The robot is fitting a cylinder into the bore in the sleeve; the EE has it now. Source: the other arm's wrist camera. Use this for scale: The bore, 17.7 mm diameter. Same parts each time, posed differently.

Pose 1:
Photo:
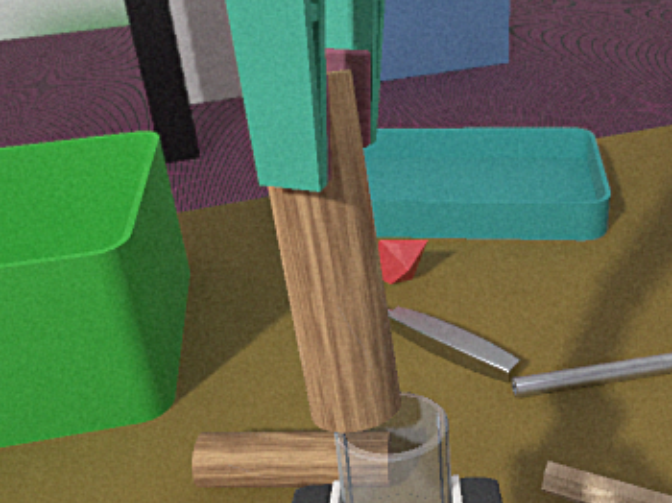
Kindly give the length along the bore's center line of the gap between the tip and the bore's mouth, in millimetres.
1

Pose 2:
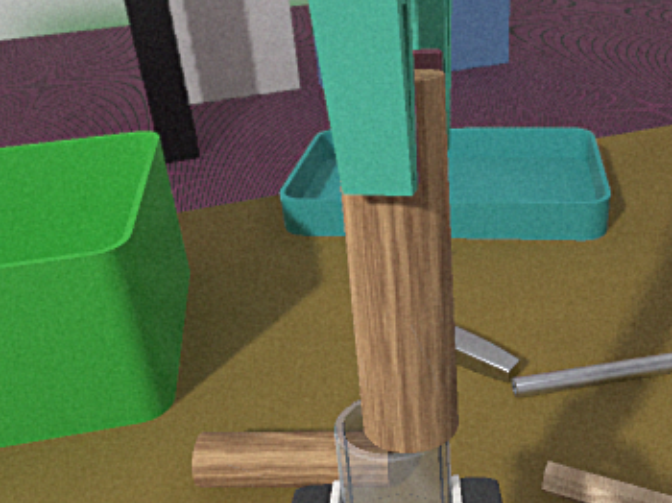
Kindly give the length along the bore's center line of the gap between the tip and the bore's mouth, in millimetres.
1

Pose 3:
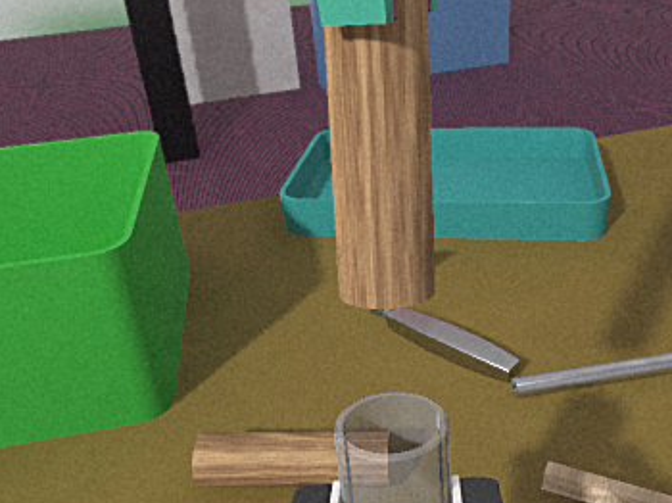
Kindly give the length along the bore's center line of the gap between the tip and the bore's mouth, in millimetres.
24

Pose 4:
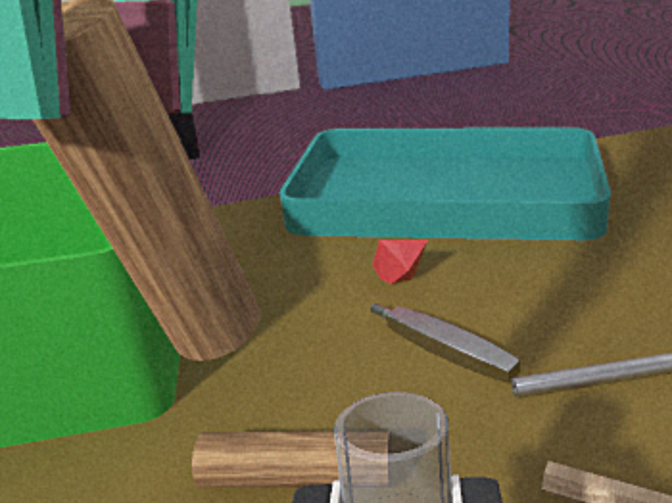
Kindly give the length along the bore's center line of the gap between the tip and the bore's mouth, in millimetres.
17

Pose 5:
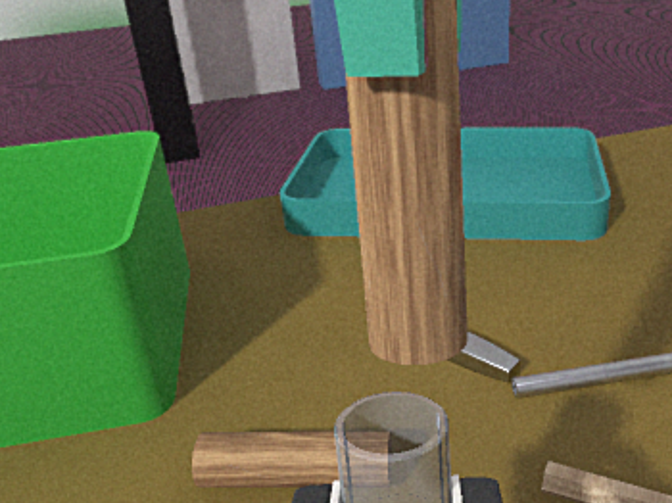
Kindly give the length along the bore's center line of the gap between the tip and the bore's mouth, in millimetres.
17
